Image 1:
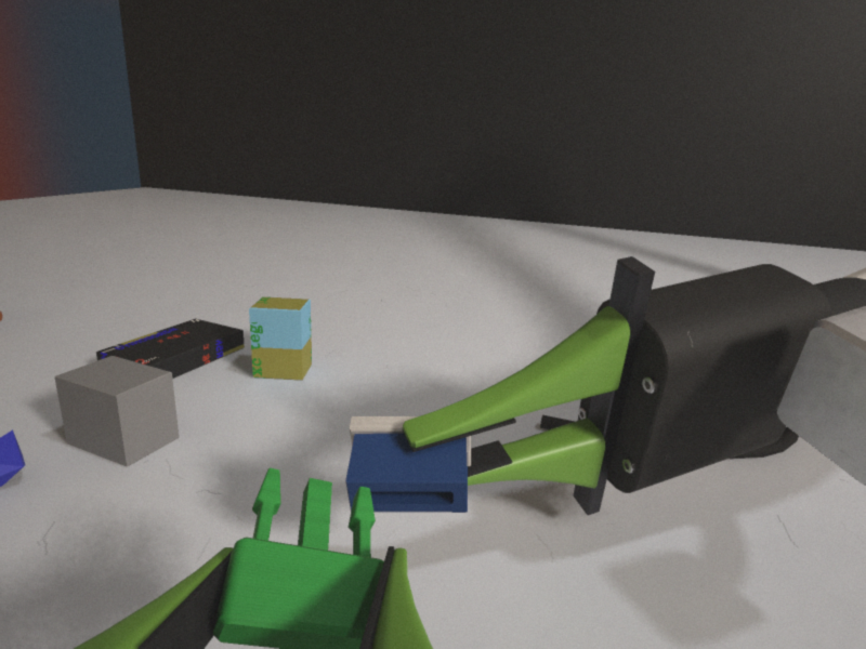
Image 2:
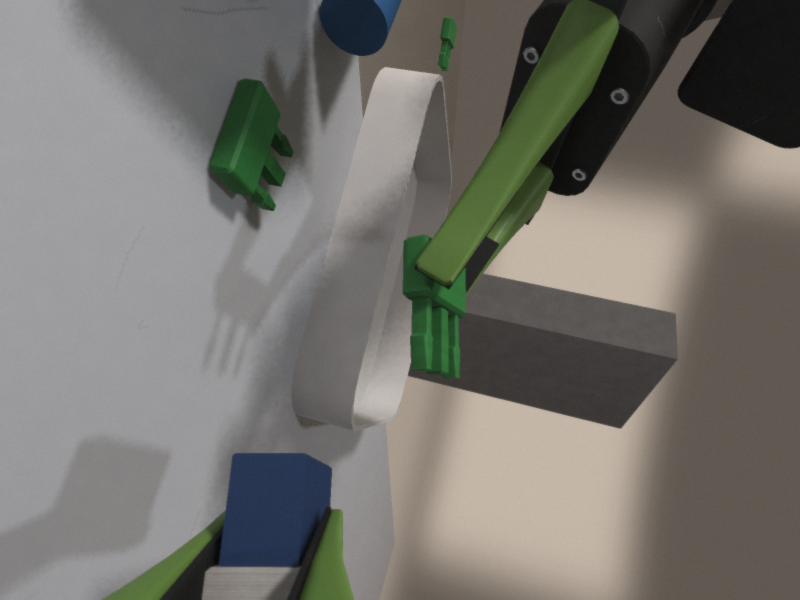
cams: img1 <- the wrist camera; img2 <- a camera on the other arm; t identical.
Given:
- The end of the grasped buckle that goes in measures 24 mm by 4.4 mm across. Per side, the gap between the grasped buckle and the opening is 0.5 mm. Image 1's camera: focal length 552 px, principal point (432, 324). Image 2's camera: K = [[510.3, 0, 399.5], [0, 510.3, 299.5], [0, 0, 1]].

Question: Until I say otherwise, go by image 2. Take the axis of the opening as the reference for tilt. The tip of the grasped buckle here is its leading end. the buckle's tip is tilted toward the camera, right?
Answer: no
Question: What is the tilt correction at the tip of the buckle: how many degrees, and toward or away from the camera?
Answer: 8° toward the camera
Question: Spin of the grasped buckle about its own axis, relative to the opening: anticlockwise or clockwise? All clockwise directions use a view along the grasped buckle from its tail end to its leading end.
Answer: clockwise
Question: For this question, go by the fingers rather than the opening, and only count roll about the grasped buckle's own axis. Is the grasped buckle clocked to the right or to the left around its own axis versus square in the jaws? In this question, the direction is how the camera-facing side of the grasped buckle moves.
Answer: left
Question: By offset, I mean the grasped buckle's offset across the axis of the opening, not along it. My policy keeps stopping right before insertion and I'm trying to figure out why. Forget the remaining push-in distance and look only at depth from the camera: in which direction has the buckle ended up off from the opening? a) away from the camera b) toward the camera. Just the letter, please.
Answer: a
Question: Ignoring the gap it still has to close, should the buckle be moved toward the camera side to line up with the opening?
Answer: Yes
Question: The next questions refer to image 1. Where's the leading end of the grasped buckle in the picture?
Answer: (317, 485)
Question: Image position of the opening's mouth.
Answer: (407, 497)
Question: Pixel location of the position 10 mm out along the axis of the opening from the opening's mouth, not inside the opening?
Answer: (405, 529)
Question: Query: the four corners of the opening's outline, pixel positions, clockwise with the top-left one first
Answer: (361, 491), (453, 491), (453, 504), (362, 504)
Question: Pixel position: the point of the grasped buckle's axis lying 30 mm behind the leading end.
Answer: (305, 630)
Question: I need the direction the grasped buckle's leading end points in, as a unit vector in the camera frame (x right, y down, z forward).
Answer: [-0.11, -0.54, 0.83]
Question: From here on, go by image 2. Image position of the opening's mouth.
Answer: (289, 460)
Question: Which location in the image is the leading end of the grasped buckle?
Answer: (436, 374)
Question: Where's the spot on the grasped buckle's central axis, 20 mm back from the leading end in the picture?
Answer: (436, 296)
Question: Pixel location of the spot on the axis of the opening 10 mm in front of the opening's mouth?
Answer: (293, 411)
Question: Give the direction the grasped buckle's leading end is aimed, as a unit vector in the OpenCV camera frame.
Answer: [-0.02, 0.97, -0.25]
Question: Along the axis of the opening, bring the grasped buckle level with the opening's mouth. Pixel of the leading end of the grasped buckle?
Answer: (438, 466)
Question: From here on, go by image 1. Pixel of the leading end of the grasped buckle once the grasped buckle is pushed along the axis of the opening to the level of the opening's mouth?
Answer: (335, 412)
